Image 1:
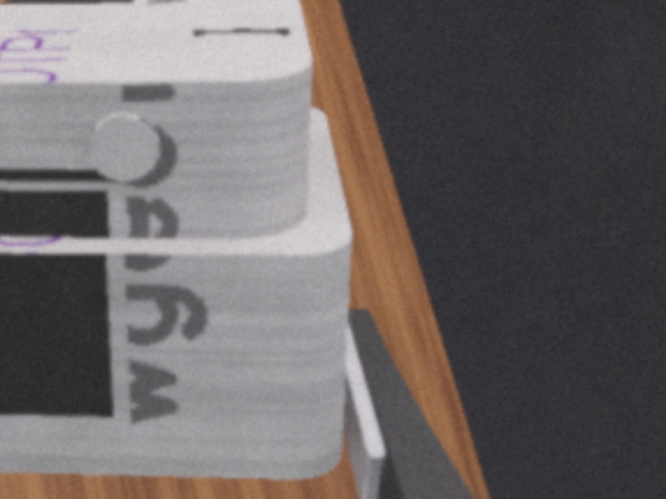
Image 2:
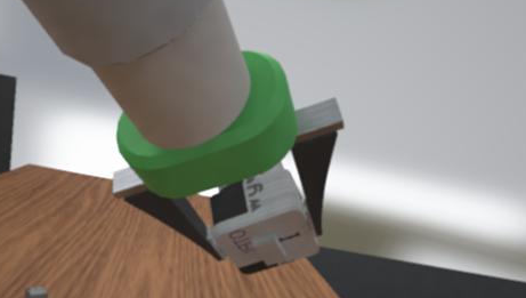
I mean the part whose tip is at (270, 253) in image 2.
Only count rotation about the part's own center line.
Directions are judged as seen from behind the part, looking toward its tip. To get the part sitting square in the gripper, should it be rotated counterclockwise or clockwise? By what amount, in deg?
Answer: counterclockwise, 4°
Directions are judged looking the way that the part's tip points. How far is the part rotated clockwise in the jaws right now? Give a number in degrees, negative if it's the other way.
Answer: 4
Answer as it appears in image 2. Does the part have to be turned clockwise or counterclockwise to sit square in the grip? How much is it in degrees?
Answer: clockwise, 4°
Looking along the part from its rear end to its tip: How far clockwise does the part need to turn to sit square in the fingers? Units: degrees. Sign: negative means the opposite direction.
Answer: -4
